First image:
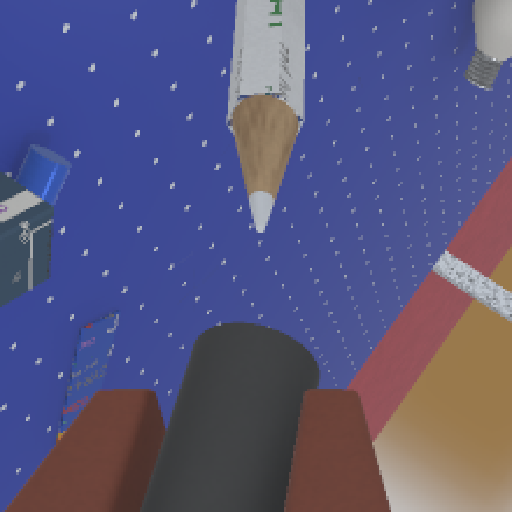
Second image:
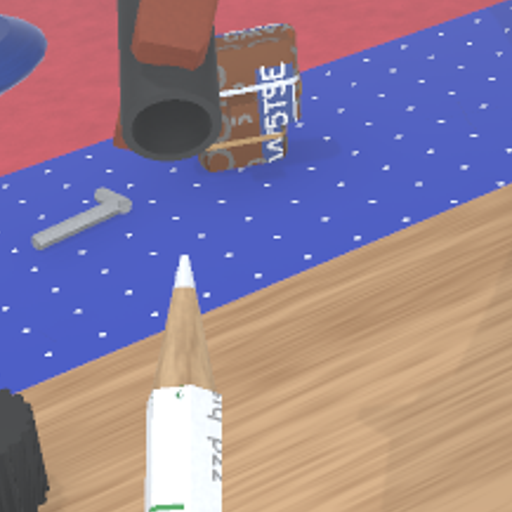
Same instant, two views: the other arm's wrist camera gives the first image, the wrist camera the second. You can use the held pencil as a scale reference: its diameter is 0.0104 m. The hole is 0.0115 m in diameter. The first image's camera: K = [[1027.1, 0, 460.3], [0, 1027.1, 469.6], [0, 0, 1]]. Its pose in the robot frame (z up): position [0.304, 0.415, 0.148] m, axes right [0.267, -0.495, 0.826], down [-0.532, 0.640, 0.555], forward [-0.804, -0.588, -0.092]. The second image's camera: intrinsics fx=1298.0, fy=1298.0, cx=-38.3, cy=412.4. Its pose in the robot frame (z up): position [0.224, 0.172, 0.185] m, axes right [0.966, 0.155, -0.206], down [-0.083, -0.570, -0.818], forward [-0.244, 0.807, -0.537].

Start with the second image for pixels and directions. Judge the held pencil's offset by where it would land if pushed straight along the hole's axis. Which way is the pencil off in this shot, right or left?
It's off to the right.
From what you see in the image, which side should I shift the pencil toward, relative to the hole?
The left
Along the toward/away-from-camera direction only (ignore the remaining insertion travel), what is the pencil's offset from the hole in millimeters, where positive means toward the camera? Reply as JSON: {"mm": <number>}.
{"mm": -3.8}
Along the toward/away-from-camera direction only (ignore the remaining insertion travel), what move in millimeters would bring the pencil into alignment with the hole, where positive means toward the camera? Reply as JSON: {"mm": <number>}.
{"mm": 3.8}
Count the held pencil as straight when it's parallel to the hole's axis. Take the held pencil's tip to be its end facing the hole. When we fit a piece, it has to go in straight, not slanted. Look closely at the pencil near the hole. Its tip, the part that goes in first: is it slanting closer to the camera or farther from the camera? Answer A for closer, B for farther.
A
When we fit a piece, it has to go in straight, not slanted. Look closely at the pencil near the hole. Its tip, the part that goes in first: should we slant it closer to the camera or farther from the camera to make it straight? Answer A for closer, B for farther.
B
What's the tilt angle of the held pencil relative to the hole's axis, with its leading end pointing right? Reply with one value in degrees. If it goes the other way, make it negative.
+3
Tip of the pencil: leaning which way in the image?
Right
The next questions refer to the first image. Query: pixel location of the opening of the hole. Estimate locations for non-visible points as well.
(256, 366)
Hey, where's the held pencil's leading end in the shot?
(260, 229)
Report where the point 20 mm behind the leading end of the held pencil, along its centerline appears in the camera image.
(264, 128)
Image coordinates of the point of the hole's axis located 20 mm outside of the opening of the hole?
(290, 242)
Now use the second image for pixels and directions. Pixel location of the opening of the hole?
(171, 127)
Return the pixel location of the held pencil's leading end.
(184, 256)
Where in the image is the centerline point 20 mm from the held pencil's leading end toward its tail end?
(183, 391)
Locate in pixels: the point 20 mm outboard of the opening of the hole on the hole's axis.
(177, 238)
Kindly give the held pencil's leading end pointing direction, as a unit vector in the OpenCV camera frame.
[0.06, -0.94, 0.34]
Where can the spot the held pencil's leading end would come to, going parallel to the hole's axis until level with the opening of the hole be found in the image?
(177, 145)
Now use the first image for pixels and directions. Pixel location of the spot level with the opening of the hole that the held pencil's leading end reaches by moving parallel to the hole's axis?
(222, 355)
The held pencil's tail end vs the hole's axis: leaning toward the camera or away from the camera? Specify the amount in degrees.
5° away
